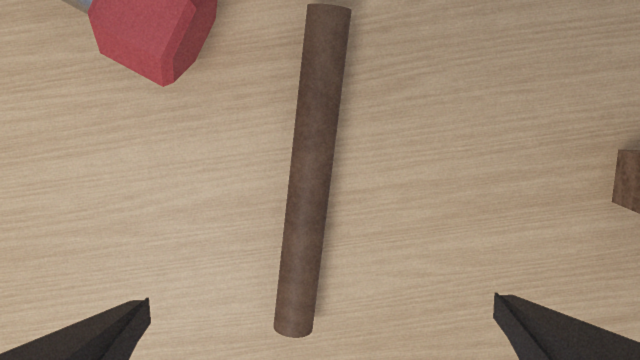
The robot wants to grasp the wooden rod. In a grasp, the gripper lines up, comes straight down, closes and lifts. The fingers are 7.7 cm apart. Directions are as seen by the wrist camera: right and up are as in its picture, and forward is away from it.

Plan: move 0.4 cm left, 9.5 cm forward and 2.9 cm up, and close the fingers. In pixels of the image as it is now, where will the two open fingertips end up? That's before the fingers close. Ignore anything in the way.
[216, 181] and [404, 178]

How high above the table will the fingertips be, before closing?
1.5 cm

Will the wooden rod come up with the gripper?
No.

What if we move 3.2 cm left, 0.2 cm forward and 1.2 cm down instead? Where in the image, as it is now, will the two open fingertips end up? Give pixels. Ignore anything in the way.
[15, 359] and [352, 354]

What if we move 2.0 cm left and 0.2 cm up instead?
[59, 299] and [402, 294]

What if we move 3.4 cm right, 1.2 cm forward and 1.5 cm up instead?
[304, 237] and [614, 232]
